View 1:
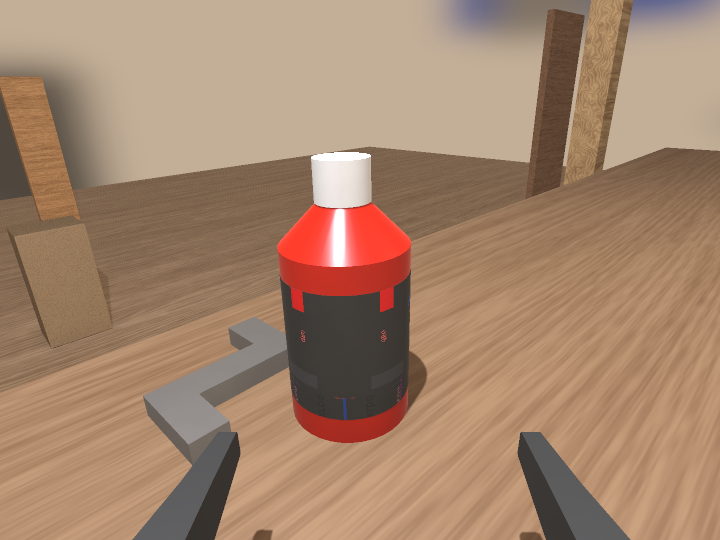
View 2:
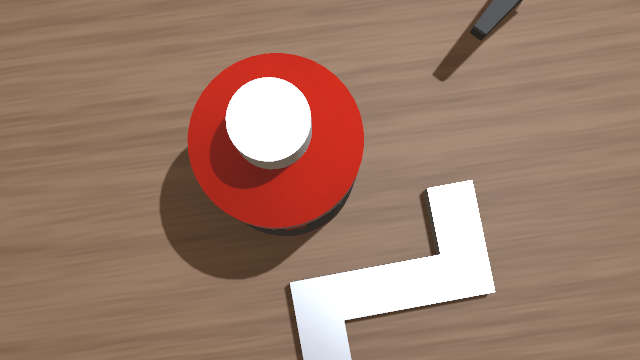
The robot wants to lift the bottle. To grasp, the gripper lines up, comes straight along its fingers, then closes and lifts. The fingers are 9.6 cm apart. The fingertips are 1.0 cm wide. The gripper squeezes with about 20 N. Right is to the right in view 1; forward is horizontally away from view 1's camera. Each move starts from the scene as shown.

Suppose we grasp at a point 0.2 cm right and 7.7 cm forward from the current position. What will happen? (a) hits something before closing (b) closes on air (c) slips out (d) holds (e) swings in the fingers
c

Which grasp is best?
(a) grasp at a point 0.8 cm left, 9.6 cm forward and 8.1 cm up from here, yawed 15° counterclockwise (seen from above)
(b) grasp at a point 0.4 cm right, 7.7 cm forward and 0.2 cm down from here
(a)

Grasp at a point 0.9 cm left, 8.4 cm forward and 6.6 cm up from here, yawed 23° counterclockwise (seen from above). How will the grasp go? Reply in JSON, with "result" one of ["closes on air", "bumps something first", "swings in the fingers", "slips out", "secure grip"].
{"result": "slips out"}

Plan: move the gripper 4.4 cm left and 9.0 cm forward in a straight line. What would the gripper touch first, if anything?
The bottle

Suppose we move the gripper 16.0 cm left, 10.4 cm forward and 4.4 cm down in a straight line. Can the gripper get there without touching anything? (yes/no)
no

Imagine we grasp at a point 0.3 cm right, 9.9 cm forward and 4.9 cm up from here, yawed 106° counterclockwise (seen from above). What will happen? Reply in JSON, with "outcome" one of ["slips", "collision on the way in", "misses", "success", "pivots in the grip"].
{"outcome": "slips"}
